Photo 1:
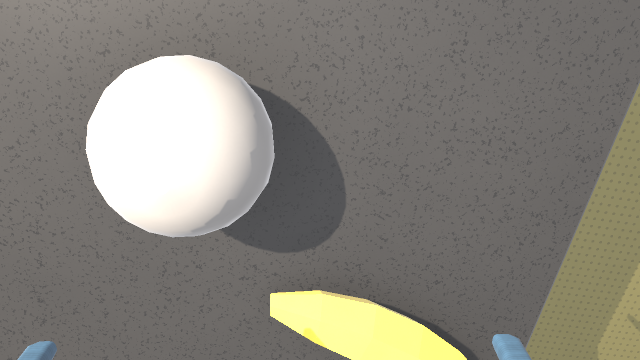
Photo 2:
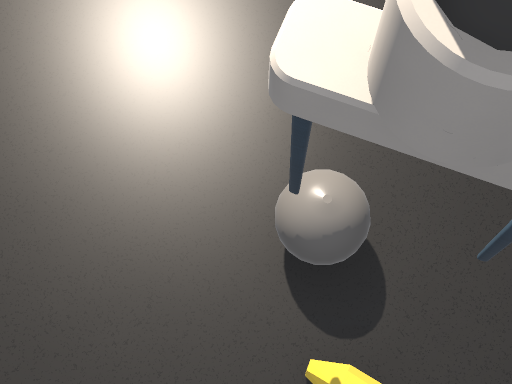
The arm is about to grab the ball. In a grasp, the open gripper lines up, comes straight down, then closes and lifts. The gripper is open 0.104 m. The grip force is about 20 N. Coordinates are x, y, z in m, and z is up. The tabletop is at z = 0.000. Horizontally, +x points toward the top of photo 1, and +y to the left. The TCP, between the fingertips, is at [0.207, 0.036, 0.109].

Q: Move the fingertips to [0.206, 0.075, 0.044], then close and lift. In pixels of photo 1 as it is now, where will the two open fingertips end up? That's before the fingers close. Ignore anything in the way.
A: [34, 216] and [325, 212]

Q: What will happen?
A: It slips out as the fingers close.

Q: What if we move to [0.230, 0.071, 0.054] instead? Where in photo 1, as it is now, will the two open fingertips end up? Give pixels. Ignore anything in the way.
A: [10, 167] and [337, 163]

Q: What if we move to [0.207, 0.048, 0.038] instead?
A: [114, 206] and [395, 202]
